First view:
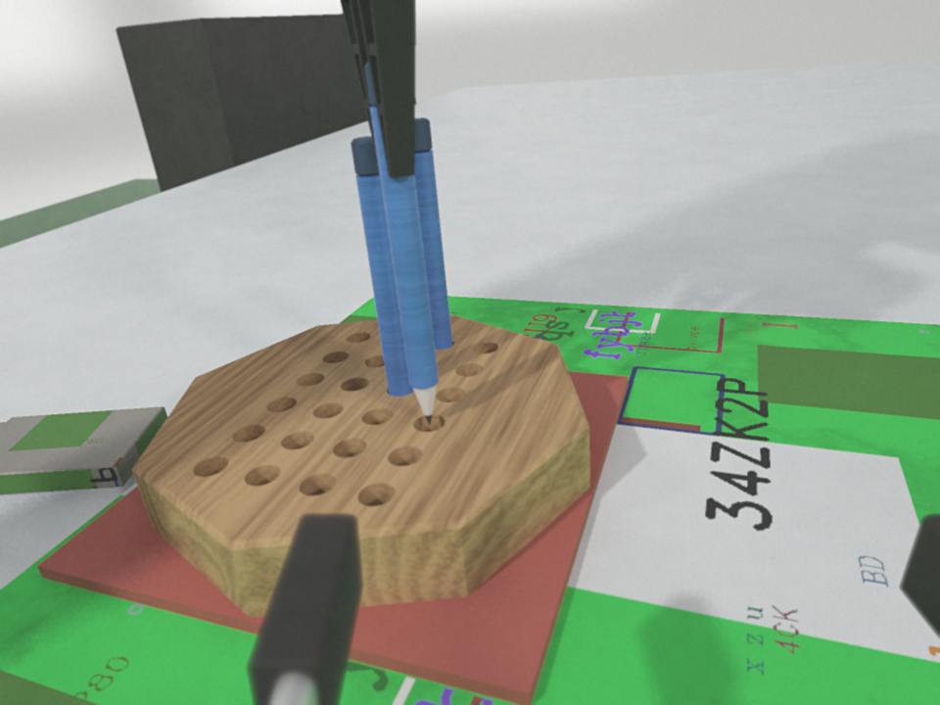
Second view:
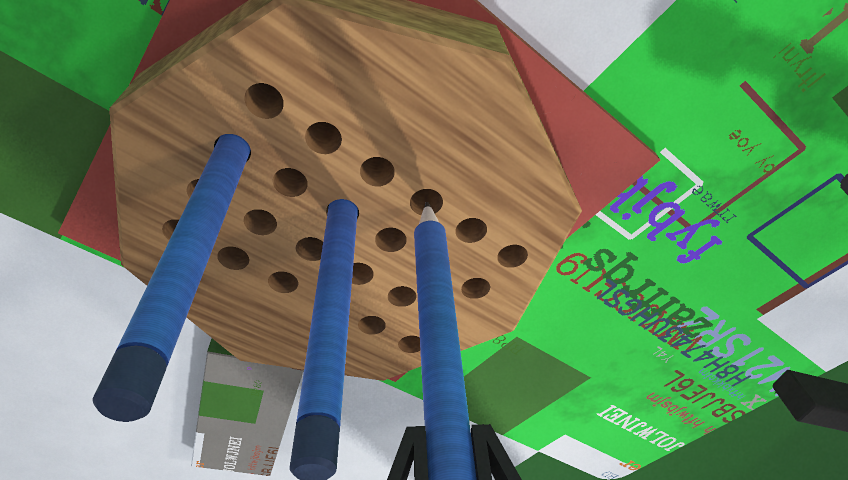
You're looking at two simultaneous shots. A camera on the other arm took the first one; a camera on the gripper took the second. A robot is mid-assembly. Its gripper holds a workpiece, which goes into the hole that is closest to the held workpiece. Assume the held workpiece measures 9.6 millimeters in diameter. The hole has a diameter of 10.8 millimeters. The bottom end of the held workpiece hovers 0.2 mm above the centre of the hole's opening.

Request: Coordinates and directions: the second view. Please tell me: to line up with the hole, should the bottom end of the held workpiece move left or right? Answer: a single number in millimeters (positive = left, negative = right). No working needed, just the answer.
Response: +0.2

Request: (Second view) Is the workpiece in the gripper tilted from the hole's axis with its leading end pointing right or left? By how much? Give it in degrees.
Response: 0°

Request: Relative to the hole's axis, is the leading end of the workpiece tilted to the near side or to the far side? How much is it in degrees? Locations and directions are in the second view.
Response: 0°

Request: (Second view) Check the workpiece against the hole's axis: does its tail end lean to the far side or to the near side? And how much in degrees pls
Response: 0°
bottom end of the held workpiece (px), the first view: (429, 423)
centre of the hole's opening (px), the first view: (429, 423)
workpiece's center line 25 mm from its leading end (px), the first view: (420, 356)
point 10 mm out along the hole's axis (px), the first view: (426, 397)
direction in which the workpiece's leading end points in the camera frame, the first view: [0.08, 0.89, 0.44]
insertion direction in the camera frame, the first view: [0.08, 0.90, 0.43]
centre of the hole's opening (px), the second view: (426, 202)
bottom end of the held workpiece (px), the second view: (427, 202)
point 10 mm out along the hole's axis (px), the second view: (427, 221)
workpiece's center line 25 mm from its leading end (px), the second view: (431, 253)
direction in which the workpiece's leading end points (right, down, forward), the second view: [-0.04, -0.64, 0.77]
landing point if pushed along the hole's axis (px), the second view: (427, 202)
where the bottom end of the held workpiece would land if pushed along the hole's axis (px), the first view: (429, 423)
